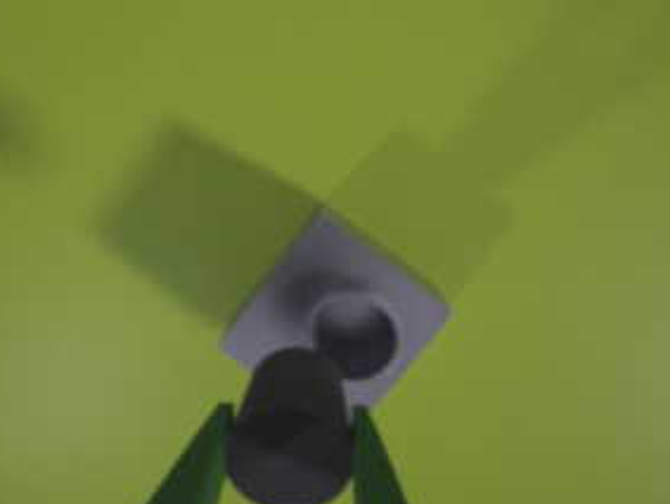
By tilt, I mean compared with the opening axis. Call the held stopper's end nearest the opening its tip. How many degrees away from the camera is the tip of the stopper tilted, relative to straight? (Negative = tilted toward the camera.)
-6°
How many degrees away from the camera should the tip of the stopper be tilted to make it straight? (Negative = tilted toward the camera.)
6°
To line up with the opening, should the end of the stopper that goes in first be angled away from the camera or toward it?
away
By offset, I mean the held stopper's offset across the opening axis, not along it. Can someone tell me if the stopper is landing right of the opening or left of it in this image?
It's landing left of it.
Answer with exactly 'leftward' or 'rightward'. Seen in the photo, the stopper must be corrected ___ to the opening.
rightward
